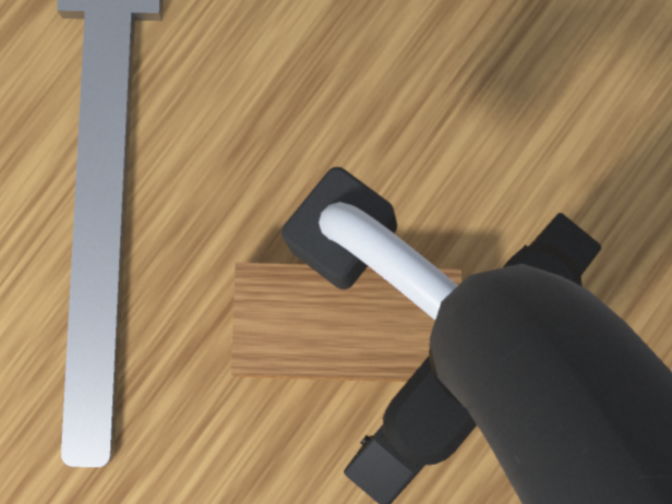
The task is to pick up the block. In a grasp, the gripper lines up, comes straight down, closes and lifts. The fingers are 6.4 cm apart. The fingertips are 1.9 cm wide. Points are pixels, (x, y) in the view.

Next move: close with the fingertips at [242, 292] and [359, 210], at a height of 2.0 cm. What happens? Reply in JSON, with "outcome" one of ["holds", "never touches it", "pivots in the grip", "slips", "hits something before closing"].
{"outcome": "hits something before closing"}
